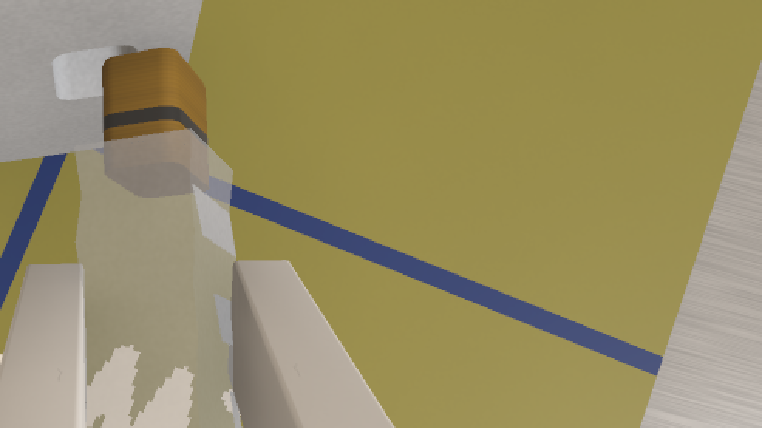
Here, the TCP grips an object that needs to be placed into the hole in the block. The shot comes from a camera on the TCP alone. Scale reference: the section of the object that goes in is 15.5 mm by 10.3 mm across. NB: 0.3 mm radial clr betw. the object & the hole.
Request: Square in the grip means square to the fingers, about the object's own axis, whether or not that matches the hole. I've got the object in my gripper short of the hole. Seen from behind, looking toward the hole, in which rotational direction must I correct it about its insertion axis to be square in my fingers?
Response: Clockwise
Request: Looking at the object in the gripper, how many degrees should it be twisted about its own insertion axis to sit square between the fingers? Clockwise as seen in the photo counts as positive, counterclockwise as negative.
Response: 23°
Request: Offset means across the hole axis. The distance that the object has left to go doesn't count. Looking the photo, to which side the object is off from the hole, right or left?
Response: Right
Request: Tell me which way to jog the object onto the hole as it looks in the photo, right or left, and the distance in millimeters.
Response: Left, 7.9 millimeters
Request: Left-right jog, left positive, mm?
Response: 7.9 mm
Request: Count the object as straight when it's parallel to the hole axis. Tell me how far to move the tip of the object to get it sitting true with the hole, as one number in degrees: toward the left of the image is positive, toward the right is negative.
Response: 8°
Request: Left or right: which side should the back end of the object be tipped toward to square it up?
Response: Right
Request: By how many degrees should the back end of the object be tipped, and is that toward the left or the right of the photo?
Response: 8°, toward the right.
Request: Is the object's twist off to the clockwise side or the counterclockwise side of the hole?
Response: counterclockwise
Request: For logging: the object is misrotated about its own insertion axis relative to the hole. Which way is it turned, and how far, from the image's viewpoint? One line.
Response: counterclockwise 23 degrees
